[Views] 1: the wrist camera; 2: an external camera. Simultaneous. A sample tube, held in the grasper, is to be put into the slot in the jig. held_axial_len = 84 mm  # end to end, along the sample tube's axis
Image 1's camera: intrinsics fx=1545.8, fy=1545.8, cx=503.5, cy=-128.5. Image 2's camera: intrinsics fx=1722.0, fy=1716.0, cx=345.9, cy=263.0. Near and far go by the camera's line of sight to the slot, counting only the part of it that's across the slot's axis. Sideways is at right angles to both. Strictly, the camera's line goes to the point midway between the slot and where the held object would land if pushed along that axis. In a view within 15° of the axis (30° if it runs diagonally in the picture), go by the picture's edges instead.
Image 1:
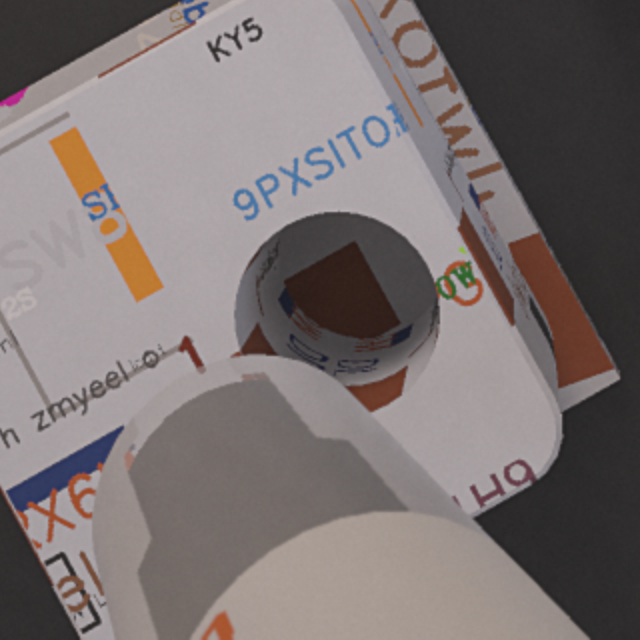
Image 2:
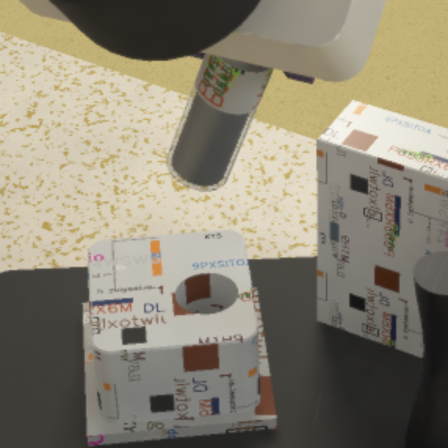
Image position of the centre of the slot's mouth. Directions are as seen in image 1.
(337,315)
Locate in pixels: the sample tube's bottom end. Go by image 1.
(243,503)
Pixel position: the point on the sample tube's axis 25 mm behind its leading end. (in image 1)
(308,620)
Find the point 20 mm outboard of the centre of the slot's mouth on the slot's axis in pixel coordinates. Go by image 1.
(317,360)
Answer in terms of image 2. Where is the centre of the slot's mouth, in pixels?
(206,293)
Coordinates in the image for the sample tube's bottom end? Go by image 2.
(196,169)
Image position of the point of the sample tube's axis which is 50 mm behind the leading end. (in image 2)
(234,73)
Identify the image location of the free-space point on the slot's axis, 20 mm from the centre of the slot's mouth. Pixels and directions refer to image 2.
(204,255)
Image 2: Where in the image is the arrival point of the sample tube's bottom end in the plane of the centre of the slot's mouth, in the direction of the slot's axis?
(204,292)
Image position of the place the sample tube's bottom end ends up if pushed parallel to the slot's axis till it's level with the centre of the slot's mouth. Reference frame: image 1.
(328,314)
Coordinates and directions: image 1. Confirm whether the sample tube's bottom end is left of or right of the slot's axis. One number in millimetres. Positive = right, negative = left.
-1
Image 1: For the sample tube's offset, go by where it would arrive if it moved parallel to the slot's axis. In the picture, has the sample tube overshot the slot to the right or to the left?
It has overshot to the left.
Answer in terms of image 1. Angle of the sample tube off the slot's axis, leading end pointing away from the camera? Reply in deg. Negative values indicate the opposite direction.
10
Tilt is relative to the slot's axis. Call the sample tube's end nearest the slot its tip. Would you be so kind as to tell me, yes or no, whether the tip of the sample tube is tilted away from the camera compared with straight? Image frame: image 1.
Yes
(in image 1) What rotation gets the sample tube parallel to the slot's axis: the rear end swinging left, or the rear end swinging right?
left
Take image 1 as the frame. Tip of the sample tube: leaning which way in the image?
Left
